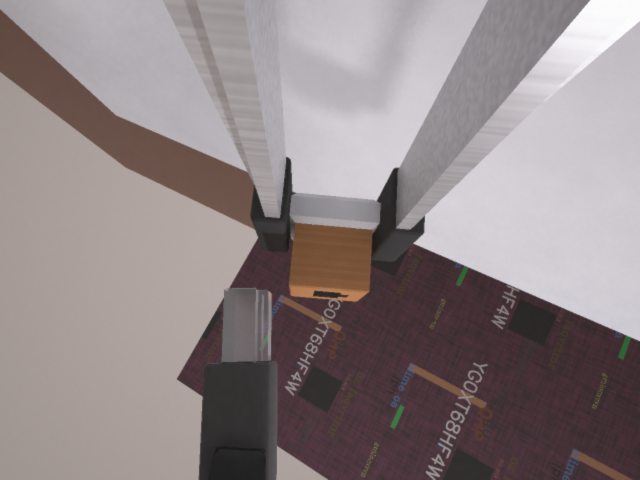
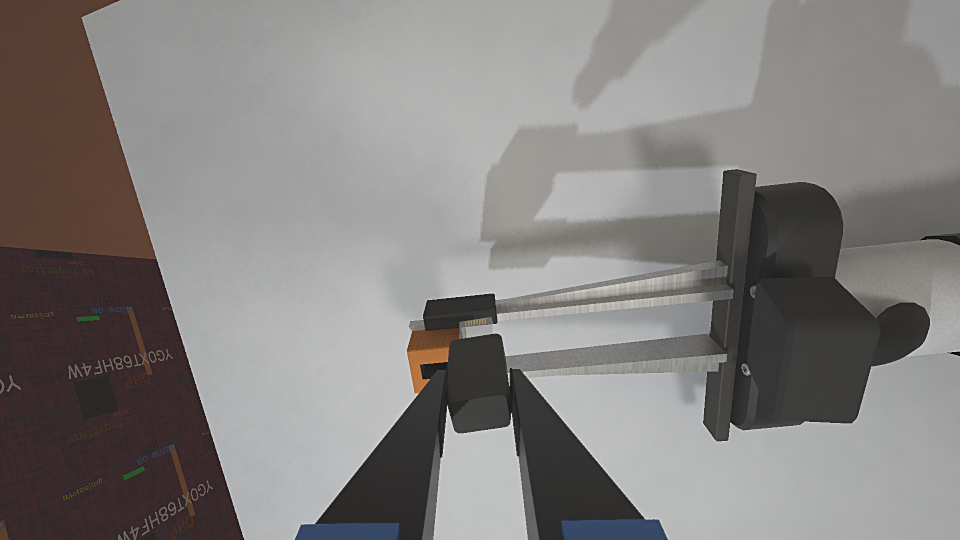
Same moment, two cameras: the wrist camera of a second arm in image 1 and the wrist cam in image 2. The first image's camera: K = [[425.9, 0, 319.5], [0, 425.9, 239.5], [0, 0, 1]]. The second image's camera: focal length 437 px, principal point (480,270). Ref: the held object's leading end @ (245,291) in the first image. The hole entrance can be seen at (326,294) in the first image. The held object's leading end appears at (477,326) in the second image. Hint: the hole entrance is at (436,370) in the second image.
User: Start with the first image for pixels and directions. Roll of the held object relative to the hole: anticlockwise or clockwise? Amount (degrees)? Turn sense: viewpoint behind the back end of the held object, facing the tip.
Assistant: Anticlockwise, 4°
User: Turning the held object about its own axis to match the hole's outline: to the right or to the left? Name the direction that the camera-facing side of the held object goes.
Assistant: Right
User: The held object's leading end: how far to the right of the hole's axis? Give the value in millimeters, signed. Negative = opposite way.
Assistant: -19.5
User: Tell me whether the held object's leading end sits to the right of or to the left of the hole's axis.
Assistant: Left
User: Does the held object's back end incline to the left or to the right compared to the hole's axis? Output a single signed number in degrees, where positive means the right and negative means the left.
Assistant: 6
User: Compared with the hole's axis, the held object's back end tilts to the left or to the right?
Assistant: Right
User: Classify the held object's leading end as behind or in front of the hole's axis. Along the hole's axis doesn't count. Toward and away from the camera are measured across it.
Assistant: In front
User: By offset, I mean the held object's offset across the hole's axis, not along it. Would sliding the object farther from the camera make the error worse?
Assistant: No
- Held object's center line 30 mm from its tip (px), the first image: (241,438)
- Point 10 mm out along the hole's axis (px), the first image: (323,333)
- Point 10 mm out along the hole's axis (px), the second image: (434,386)
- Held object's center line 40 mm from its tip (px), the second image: (479,405)
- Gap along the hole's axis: 3.2 mm
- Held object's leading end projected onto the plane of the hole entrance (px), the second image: (477,322)
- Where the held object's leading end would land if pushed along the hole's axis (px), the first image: (247,277)
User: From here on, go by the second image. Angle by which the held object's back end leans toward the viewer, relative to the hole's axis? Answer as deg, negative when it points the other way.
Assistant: -6
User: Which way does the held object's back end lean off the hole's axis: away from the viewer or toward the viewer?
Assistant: Away
